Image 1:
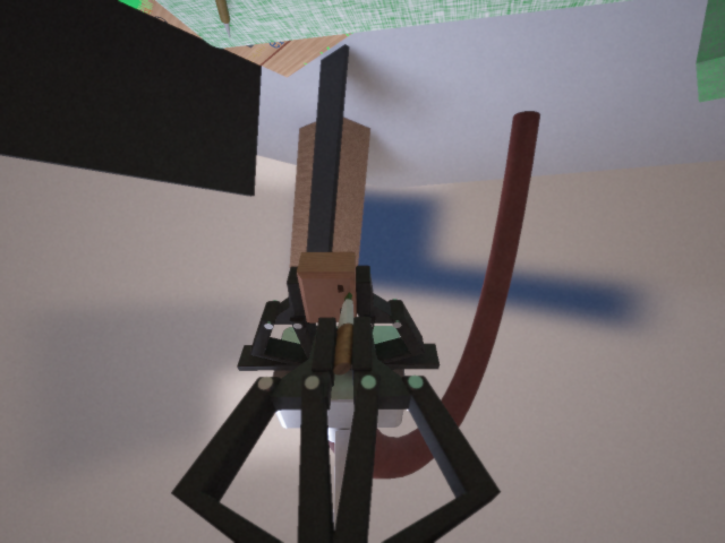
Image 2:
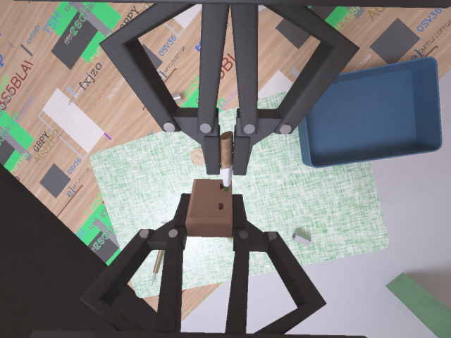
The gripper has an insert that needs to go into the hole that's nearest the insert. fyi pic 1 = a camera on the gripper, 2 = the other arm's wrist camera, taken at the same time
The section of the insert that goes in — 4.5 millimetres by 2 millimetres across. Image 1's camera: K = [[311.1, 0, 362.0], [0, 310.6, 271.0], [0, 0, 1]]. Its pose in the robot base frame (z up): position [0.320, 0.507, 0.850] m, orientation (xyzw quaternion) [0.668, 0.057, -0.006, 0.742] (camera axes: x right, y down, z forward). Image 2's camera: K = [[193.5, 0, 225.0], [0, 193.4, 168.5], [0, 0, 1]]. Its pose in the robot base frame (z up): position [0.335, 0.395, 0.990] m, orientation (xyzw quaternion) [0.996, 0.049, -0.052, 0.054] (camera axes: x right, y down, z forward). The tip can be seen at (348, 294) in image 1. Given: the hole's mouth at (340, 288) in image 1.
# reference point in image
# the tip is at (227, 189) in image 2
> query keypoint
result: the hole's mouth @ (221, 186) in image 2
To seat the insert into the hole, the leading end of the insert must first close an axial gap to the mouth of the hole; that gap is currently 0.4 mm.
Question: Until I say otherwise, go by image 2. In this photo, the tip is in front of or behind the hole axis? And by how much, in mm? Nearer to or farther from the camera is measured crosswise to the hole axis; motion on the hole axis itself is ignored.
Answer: in front, 3.4 mm
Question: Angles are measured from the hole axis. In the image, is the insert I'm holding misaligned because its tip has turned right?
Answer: Yes
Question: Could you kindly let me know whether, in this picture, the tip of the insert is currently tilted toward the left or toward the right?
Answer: The tip is tilted toward the right.
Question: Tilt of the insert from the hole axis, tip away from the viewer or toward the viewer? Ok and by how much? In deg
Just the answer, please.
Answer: toward, 2°
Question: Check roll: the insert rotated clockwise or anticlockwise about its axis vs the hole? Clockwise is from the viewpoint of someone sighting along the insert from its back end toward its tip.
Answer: clockwise
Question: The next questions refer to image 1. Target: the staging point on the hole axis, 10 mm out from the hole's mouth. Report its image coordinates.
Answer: (339, 305)
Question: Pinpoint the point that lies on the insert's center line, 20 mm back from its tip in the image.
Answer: (345, 329)
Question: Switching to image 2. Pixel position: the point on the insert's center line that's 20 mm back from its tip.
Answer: (226, 164)
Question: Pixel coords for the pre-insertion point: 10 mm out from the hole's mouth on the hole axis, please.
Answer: (221, 174)
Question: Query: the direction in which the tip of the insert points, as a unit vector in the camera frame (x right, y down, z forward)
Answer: [0.02, 0.76, 0.65]
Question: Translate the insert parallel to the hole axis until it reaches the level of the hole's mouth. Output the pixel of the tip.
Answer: (227, 190)
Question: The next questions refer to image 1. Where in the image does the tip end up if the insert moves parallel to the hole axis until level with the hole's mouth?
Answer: (348, 294)
